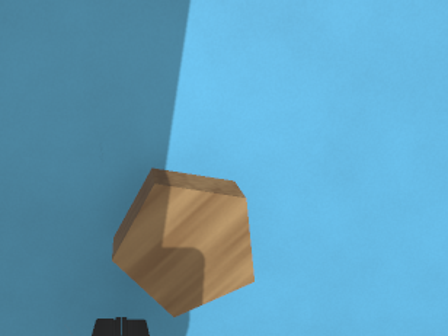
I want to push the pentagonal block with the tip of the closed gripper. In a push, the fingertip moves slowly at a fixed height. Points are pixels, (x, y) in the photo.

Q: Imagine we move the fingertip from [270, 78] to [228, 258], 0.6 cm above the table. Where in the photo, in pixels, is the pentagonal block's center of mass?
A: [185, 238]

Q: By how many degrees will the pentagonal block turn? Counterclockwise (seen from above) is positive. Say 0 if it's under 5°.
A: -45
